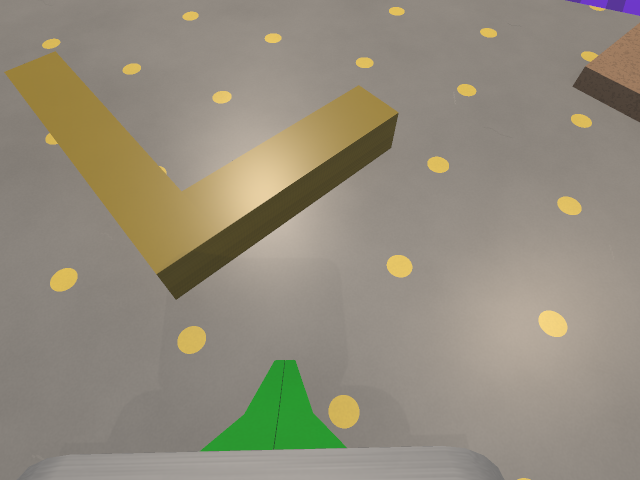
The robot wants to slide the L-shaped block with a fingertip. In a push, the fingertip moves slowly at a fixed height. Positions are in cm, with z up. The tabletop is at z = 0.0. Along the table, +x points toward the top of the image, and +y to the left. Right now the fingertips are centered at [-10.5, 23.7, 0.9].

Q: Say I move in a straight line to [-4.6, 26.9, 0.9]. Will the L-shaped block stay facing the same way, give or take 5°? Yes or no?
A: Yes
